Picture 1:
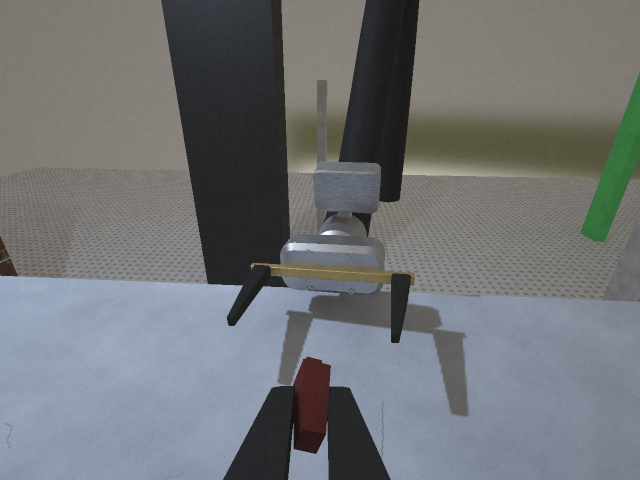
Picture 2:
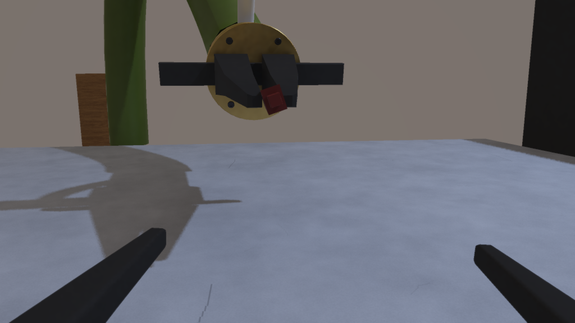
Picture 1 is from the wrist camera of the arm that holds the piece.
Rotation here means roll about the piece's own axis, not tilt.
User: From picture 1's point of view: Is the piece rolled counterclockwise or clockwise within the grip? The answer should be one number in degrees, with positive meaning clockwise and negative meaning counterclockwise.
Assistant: 18
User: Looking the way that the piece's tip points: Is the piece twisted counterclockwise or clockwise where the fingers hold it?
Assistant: clockwise
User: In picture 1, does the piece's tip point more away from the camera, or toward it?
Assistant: away
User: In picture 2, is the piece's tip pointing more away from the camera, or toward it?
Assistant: toward
